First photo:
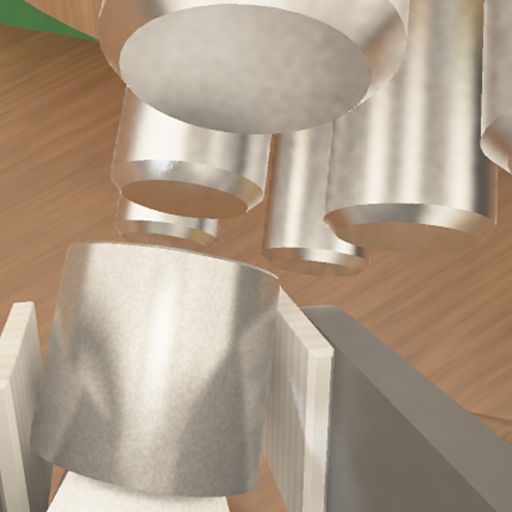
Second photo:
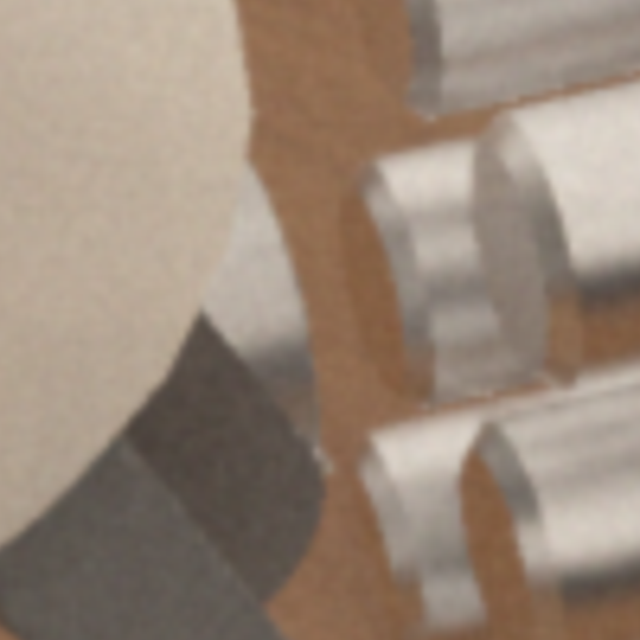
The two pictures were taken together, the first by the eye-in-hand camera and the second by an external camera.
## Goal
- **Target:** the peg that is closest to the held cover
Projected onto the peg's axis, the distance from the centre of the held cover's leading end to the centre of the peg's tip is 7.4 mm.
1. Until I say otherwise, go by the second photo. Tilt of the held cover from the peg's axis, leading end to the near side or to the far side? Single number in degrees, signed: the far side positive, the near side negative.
0.0

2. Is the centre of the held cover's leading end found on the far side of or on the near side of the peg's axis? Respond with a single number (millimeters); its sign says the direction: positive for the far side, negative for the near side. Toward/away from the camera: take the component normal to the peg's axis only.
0.1
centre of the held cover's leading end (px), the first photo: [172, 265]
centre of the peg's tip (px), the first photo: [183, 201]
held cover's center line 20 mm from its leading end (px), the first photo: [142, 459]
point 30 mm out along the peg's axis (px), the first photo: [139, 488]
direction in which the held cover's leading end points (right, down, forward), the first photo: [0.16, -0.96, 0.21]
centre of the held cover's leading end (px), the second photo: [268, 313]
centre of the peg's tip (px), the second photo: [371, 289]
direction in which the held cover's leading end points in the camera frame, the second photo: [0.95, -0.18, 0.26]
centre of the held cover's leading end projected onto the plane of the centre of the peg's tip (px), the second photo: [371, 288]
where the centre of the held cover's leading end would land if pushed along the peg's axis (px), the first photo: [182, 201]
